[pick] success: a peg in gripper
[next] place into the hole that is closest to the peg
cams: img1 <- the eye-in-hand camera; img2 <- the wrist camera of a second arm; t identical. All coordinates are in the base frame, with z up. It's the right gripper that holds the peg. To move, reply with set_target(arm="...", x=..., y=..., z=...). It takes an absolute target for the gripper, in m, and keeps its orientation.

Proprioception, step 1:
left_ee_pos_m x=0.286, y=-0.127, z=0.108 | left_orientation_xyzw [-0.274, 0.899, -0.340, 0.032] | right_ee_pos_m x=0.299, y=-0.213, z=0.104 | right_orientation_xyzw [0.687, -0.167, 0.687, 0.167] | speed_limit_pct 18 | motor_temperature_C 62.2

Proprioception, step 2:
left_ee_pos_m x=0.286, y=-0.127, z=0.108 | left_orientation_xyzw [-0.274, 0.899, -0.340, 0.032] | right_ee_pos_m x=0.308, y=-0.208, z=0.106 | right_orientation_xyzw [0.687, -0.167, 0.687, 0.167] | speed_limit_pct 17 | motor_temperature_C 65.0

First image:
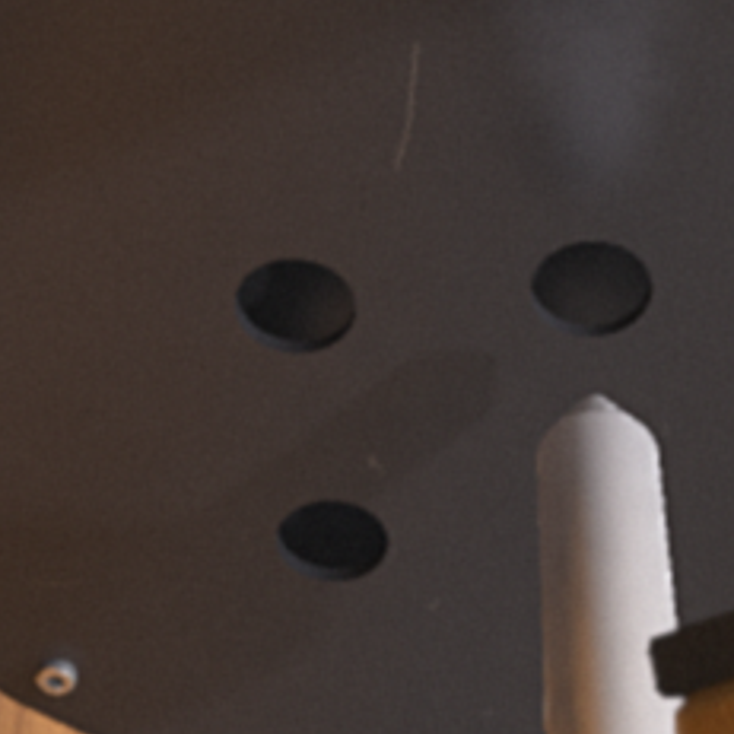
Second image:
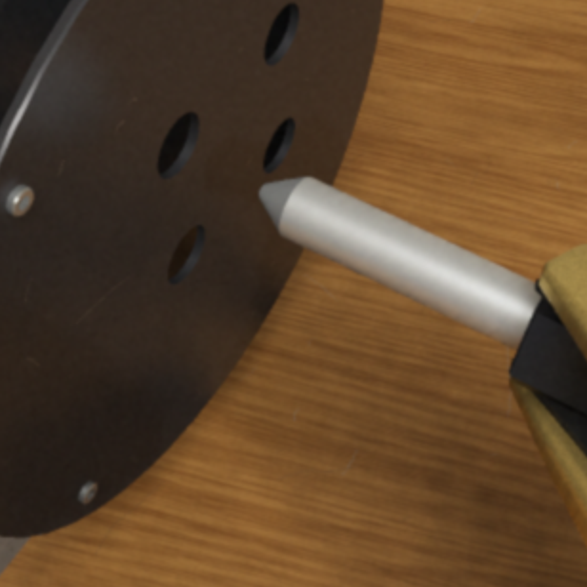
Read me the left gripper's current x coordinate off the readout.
0.286 m
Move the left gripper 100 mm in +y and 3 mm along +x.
set_target(arm="left", x=0.289, y=-0.027, z=0.108)
